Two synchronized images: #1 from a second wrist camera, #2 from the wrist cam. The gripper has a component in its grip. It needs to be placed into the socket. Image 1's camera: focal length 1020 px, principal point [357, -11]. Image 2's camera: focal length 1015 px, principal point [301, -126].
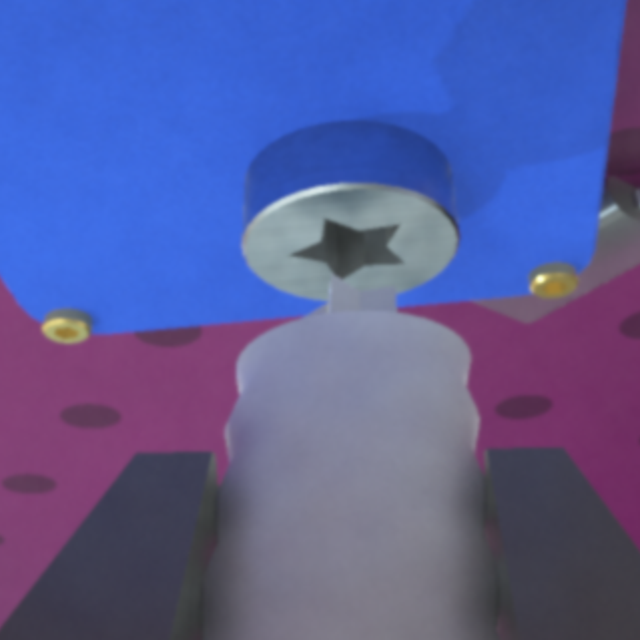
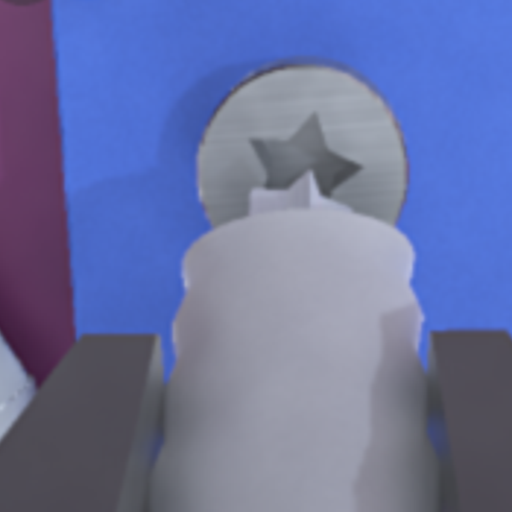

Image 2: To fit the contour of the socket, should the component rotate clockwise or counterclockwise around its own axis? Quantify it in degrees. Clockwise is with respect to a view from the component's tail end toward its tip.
Counterclockwise, 1°

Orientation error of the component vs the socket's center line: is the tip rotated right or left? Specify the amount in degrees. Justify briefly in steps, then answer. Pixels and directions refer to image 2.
Tip at [298, 211]
30 mm back along its center line: [294, 476]
If it were straight, that would be at [272, 322]
The difference has a component of 19.4 px right
At about 13.46 px/mm, that's 19.4 / 13.46 = 1.4 mm
Its tail end leans asin(1.4 / 30) = 3° that way, so its tip points left
Answer: Left, 3°

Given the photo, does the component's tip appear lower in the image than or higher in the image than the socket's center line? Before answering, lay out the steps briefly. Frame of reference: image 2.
Tip at [298, 211], socket at [302, 172]
Gap along the axis ≈ 8.6 mm
Pushed straight in, it lands at [303, 190]
Its miss has a component of 17.9 px toward the bottom of the picture
Scale that way ≈ 9.14 px/mm
Offset = 17.9 / 9.14 = 2.0 mm
Answer: Lower

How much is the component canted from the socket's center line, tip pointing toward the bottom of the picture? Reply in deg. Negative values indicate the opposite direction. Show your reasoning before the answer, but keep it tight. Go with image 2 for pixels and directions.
Tip at [298, 211]
30 mm back along its center line: [294, 476]
If it were straight, that would be at [272, 322]
The difference has a component of 169.9 px toward the bottom of the picture
At about 13.88 px/mm, that's 169.9 / 13.88 = 12.2 mm
Its tail end leans asin(12.2 / 30) = 24° that way, so its tip points toward the top of the picture
Answer: -24
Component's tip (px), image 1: [353, 314]
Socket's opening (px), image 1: [351, 249]
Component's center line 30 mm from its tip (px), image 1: [349, 578]
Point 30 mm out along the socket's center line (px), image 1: [366, 550]
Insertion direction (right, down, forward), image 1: [-0.05, -0.70, 0.71]
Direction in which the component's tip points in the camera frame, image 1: [0.01, -0.35, 0.94]
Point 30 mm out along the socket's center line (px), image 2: [280, 258]
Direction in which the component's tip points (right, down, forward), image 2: [0.01, -0.35, 0.94]
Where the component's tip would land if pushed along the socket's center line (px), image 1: [350, 239]
